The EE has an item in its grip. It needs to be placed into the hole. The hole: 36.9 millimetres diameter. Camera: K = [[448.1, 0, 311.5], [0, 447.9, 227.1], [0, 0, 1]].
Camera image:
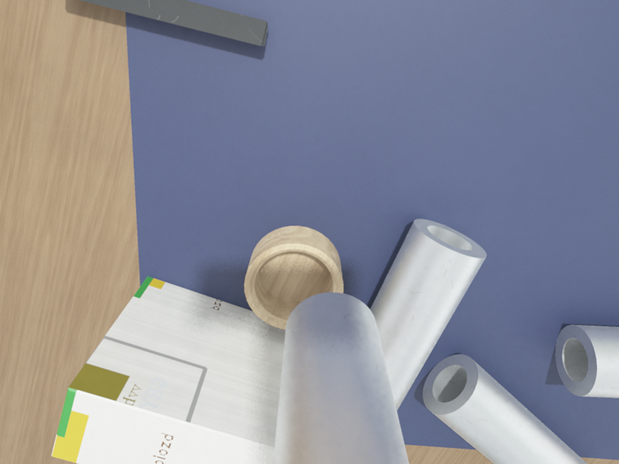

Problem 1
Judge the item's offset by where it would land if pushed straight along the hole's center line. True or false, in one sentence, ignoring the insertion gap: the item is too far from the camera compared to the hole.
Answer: False, it is not too far from the camera.
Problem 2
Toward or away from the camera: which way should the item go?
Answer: Away from the camera
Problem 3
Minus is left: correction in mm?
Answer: -16 mm
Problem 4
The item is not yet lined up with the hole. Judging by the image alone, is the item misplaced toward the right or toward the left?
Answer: Toward the right
